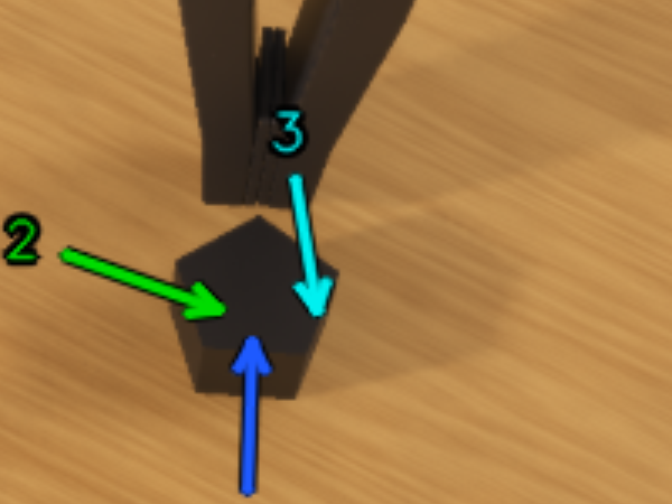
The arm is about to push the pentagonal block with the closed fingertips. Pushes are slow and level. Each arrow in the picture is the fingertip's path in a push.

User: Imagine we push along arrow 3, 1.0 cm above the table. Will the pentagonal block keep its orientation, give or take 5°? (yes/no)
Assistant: no
